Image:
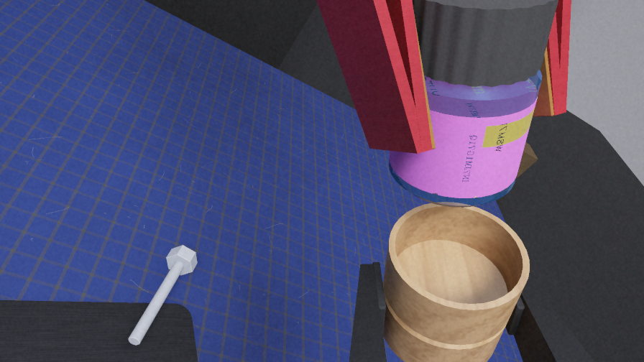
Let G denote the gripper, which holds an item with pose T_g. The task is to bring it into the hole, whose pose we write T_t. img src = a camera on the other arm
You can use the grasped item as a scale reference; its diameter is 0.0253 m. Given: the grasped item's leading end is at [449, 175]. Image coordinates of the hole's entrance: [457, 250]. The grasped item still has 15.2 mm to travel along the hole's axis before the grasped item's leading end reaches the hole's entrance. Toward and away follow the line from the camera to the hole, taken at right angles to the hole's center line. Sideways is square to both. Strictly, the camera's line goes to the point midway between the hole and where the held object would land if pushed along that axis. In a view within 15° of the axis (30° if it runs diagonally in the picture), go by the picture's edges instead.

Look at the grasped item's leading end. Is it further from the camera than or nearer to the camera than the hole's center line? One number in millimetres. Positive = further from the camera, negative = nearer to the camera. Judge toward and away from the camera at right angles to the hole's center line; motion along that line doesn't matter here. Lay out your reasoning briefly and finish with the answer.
Leading end at [449, 175], hole at [457, 250]
Gap along the axis ≈ 15.2 mm
Pushed straight in, it lands at [437, 224]
Its miss has a component of 19.3 px further from the camera
Scale that way ≈ 3.27 px/mm
Offset = 19.3 / 3.27 = 5.9 mm
So: 5.9

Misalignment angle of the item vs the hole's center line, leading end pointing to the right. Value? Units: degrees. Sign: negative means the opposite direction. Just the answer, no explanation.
3

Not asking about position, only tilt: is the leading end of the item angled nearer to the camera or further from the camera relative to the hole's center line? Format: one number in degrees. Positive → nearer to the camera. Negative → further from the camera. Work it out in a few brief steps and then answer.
If it were straight, the item would be seen about 50° from end-on
It's seen about 56° from end-on
Its rear end leans 56 - 50 = 6° further from the camera, so its leading end points nearer to the camera
So: 6

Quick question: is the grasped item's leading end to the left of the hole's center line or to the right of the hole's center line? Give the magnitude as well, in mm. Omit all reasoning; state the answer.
Left, 5.6 mm
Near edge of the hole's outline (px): [446, 299]
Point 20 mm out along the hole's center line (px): [477, 182]
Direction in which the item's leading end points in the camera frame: [0.02, 0.81, 0.59]
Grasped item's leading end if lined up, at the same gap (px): [472, 200]
